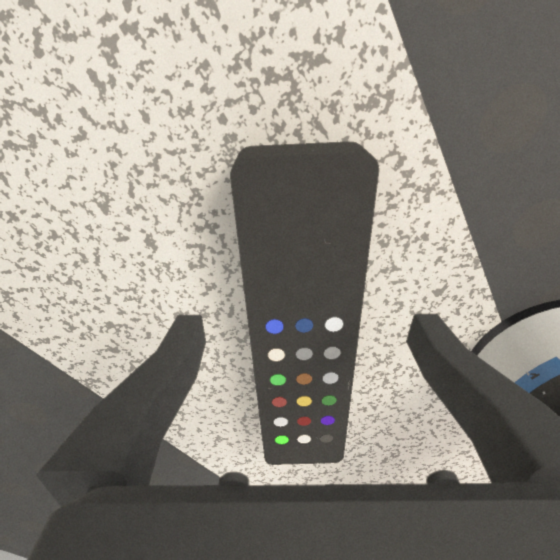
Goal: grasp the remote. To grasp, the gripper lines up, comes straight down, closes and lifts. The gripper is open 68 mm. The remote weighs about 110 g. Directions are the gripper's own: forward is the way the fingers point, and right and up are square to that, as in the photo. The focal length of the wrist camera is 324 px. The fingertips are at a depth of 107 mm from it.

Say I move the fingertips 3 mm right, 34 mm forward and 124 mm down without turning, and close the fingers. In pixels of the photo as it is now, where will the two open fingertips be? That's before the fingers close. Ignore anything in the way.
(243, 442) and (351, 441)

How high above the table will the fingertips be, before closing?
2 mm

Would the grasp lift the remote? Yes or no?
No

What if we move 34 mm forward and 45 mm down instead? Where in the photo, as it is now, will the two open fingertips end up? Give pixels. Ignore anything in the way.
(228, 352) and (366, 351)

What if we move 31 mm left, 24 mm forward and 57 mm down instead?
(163, 384) and (303, 383)
